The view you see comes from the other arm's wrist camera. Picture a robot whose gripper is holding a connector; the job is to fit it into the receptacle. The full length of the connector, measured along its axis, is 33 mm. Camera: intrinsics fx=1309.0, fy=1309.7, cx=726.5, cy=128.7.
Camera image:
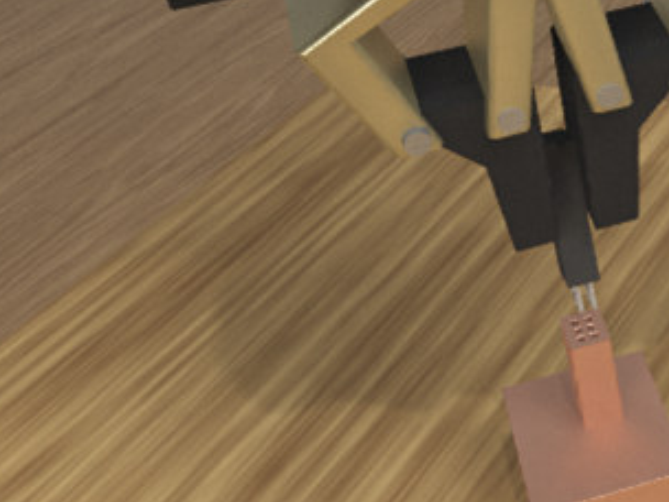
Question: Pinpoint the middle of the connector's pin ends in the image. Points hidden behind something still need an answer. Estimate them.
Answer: [585, 303]

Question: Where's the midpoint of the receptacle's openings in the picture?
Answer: [584, 328]

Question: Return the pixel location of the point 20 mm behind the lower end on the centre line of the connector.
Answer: [565, 205]

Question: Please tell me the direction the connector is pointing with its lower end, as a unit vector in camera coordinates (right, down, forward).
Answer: [0.14, 0.94, 0.32]

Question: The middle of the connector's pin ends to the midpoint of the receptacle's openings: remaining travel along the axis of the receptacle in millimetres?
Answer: 3.6 mm

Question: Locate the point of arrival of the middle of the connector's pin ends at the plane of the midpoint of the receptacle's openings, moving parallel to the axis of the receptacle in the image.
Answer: [588, 318]

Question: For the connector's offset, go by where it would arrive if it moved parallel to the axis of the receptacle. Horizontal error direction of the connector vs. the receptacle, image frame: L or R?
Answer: R

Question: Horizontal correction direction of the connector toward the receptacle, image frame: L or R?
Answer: L

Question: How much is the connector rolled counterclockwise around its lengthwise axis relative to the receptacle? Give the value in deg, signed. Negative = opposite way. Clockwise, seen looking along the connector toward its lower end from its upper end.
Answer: 2

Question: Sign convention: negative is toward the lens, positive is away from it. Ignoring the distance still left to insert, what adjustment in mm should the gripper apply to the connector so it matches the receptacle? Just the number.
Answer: -2.7

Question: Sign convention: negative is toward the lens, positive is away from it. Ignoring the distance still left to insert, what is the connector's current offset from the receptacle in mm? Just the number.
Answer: 2.7

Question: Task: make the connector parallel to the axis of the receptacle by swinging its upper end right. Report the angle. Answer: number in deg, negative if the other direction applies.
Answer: 1

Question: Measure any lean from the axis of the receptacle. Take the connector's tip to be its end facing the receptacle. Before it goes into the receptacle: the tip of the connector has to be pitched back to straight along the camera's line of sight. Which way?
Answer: Away from the lens
